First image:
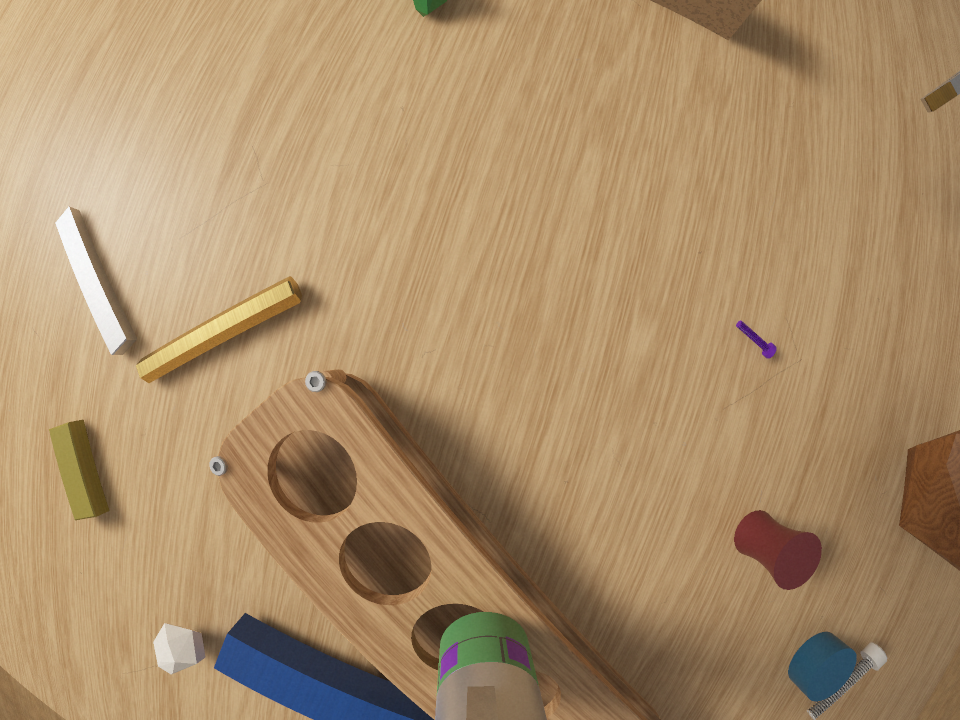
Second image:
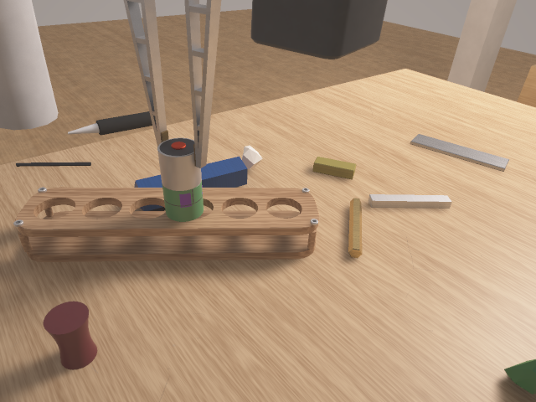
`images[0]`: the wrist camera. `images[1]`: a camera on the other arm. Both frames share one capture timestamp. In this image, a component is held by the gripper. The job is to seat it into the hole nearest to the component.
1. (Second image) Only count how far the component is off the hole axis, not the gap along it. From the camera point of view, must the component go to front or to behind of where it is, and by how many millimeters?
To behind, 4.7 mm
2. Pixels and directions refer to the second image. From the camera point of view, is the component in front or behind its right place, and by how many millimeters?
In front, 4.7 mm
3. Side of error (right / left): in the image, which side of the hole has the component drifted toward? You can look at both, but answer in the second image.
Left
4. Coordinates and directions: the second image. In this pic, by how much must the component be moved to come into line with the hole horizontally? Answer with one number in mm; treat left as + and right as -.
-7.0 mm
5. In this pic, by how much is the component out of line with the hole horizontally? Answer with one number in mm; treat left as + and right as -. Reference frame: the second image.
+7.0 mm
